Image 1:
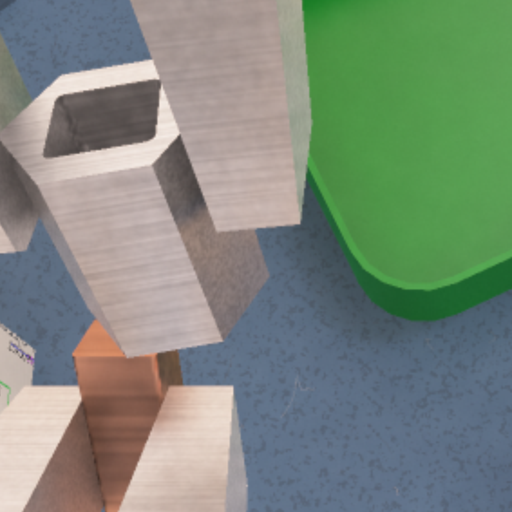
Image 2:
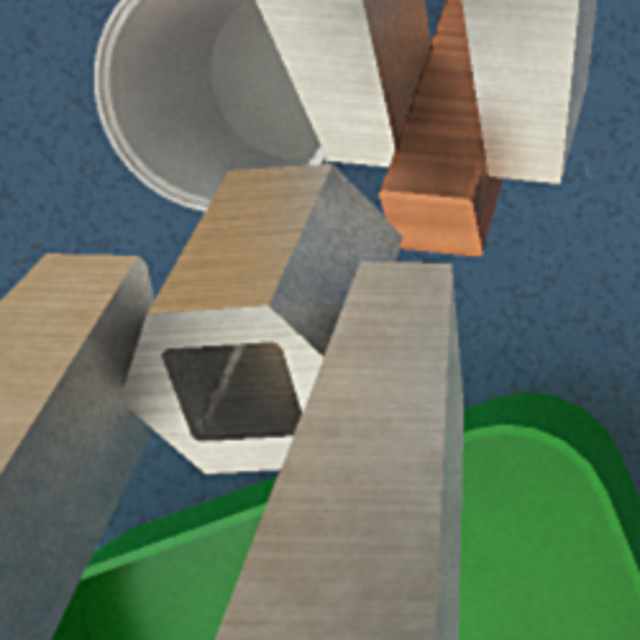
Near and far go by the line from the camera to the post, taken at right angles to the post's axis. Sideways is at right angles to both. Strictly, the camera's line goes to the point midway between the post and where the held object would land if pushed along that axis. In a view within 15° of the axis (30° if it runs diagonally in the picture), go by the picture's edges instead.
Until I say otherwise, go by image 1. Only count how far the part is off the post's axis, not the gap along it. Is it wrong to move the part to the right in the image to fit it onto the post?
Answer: Yes
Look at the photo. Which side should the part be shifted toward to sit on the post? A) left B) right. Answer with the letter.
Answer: A
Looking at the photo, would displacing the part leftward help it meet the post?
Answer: Yes
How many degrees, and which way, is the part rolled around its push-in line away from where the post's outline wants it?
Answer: 6.5° counterclockwise.
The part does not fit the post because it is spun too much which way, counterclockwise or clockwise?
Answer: counterclockwise
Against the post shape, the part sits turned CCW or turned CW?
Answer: CCW
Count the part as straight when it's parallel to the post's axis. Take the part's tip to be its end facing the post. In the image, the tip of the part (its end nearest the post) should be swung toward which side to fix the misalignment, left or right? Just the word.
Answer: left
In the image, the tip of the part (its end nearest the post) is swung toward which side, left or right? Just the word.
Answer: right
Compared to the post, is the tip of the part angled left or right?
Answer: Right.
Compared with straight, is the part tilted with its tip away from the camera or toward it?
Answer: It's tilted with its tip away from the camera.
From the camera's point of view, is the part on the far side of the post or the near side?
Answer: The near side
